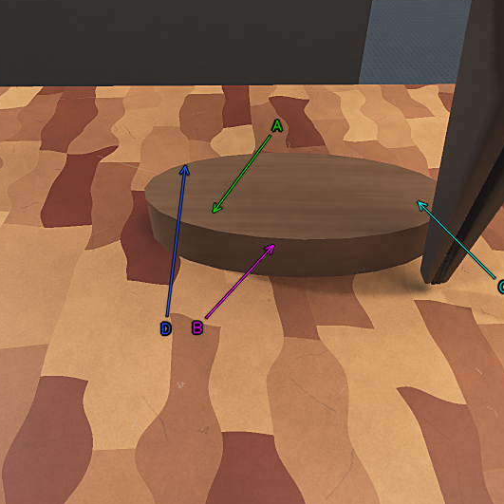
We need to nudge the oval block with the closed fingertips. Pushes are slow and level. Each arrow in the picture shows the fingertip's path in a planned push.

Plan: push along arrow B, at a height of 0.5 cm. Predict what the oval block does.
It slides along with almost no turn.
